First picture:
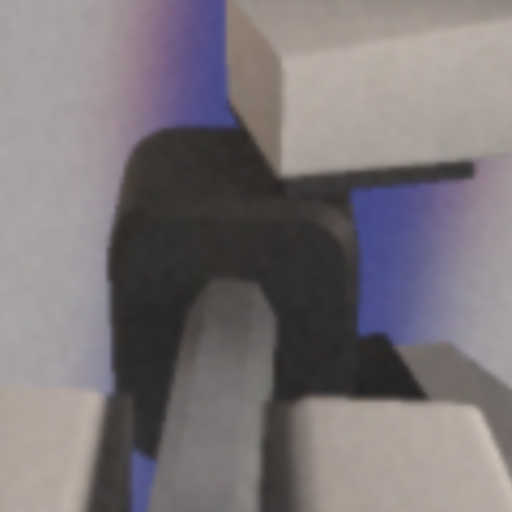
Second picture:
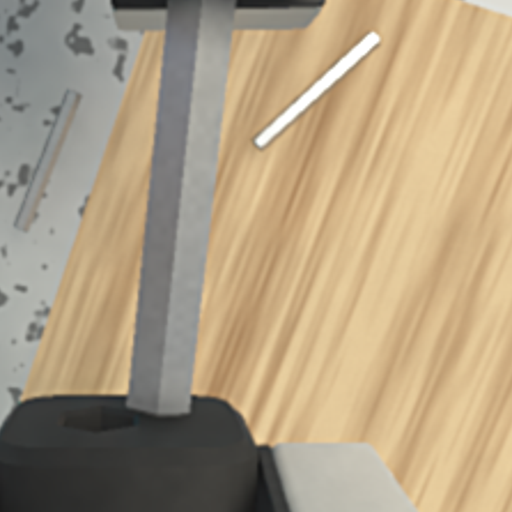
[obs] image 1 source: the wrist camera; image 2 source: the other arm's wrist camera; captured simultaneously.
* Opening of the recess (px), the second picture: x=98, y=418
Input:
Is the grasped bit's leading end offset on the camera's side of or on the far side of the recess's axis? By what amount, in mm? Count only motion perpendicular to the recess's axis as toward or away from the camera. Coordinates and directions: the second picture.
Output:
0.1 mm to the far side
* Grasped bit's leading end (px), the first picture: x=231, y=313
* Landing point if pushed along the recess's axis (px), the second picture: x=157, y=417
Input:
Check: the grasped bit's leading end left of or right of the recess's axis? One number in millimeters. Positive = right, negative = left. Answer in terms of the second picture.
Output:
5.3
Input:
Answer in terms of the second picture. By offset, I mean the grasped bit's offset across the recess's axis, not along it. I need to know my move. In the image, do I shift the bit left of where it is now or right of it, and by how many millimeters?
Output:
Left of it, 5.3 mm
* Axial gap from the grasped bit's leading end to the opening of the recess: 0.8 mm
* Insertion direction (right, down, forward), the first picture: [0.02, -0.40, 0.92]
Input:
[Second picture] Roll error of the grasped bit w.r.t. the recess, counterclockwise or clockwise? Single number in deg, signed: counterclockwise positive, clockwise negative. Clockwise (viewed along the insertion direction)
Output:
-3
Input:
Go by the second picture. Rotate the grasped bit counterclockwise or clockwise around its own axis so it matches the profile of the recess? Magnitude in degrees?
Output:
3° counterclockwise
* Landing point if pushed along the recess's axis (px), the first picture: x=232, y=308
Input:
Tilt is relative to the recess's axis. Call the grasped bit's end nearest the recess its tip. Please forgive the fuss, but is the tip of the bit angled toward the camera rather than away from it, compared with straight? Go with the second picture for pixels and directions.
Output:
Yes
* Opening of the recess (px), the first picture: x=235, y=371
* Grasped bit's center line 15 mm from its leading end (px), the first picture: x=220, y=402
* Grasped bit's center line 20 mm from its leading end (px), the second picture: x=181, y=187
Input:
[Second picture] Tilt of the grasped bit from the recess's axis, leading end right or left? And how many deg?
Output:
6° left
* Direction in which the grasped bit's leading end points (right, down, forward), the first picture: [0.05, -0.31, 0.95]
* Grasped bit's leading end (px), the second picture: x=157, y=409
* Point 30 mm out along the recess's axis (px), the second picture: x=96, y=75
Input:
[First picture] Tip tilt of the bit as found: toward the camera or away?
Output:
As found, the tip is tilted 6° away from the camera.
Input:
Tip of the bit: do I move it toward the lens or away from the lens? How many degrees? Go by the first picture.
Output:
Toward the lens, 6°
